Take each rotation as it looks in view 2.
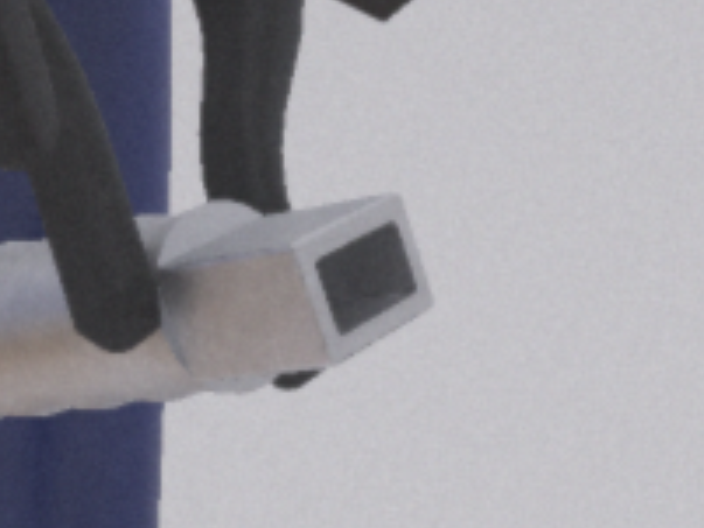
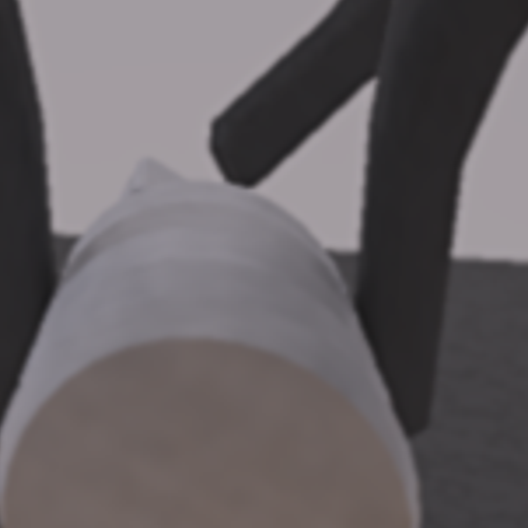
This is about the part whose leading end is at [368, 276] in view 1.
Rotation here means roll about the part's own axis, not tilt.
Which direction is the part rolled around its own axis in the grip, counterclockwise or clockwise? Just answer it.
Clockwise
